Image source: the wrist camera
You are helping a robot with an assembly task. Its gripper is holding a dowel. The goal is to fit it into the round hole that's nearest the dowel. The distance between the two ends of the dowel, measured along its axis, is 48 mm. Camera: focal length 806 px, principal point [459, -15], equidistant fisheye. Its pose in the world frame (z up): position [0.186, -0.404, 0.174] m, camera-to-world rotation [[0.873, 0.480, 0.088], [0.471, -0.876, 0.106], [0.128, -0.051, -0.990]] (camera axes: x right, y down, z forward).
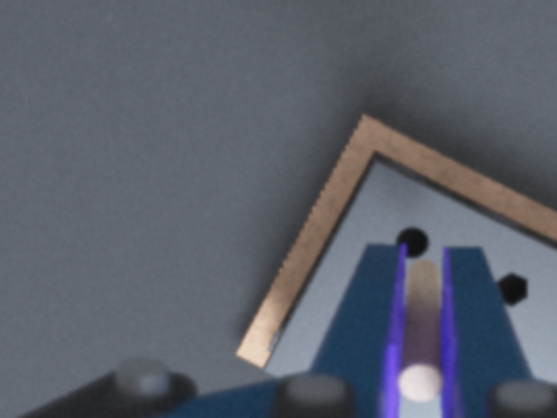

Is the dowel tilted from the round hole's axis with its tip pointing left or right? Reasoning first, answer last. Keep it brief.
Tip at [423, 273]
30 mm back along its center line: [422, 332]
If it were straight, that would be at [441, 332]
The difference has a component of 18.3 px left
At about 6.76 px/mm, that's 18.3 / 6.76 = 2.7 mm
Its tail end leans asin(2.7 / 30) = 5° that way, so its tip points right
Final answer: Right
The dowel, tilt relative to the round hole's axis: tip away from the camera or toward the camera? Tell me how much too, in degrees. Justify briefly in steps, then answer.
Tip at [423, 273]
30 mm back along its center line: [422, 332]
If it were straight, that would be at [441, 332]
The difference has a component of 4.7 px toward the camera
At about 6.11 px/mm, that's 4.7 / 6.11 = 0.8 mm
Its tail end leans asin(0.8 / 30) = 2° that way, so its tip points away from the camera
Final answer: 2° away
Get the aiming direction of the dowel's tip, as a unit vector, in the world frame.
[0.08, 0.04, -1.00]
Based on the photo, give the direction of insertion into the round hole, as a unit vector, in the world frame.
[0.00, 0.00, -1.00]
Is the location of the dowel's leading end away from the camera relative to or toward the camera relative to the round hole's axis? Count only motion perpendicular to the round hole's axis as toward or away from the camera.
Away
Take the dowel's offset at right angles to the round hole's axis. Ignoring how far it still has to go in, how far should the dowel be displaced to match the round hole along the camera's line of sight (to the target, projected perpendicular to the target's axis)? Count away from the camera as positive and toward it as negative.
-2.4 mm
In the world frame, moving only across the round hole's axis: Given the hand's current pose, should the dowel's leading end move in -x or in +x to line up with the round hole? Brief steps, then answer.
Move right ≈ -0.5 mm, along [0.73, 0.68, 0.00]
Move away from the camera ≈ -2.4 mm, along [0.68, -0.73, 0.00]
x: -0.5 × 0.73 + -2.4 × 0.68 = -2.0 mm
Final answer: -x
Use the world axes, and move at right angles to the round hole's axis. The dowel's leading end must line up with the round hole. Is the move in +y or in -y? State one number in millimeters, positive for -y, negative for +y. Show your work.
Move right ≈ -0.5 mm, along [0.73, 0.68, 0.00]
Move away from the camera ≈ -2.4 mm, along [0.68, -0.73, 0.00]
y: -0.5 × 0.68 + -2.4 × -0.73 = 1.4 mm
Final answer: -1.4
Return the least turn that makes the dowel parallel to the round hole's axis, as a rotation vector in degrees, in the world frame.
[-2, 5, 0]
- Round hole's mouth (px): [412, 243]
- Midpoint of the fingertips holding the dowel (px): [422, 306]
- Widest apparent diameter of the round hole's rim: 34 px
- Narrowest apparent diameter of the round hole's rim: 32 px
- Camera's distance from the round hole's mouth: 16.3 cm
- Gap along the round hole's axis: 13.3 mm
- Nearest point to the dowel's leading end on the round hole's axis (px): [417, 261]
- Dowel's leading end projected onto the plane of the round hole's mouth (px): [418, 253]
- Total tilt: 5°
